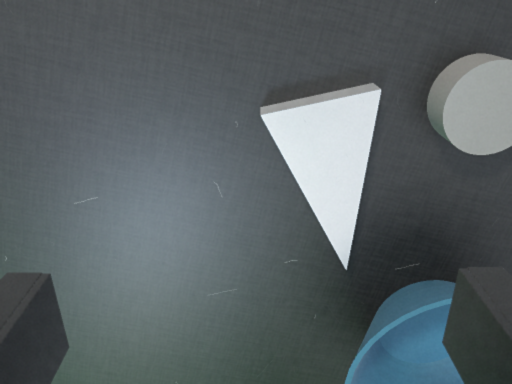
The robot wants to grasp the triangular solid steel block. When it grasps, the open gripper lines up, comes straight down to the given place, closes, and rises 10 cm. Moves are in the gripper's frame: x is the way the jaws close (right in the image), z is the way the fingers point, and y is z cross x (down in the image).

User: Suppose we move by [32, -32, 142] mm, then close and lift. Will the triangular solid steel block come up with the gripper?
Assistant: No

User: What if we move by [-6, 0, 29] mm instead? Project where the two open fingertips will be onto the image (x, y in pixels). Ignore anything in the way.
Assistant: [81, 246] and [391, 242]

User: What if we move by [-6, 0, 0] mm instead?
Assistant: [34, 312] and [422, 307]

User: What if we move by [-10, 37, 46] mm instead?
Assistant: [101, 306] and [353, 303]
